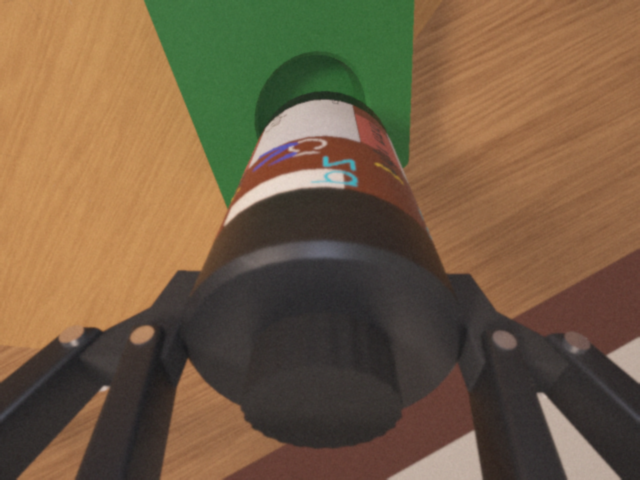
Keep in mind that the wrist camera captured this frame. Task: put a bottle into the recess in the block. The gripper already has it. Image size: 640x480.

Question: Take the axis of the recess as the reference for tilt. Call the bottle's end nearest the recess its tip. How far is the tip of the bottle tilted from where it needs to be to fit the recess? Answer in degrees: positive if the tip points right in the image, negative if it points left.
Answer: +21°
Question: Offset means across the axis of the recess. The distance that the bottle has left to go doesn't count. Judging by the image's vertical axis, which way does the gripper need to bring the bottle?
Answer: Up
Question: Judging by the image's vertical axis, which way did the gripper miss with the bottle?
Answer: Down
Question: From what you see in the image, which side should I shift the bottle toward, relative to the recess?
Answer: The right
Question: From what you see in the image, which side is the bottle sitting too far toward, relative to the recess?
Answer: The left
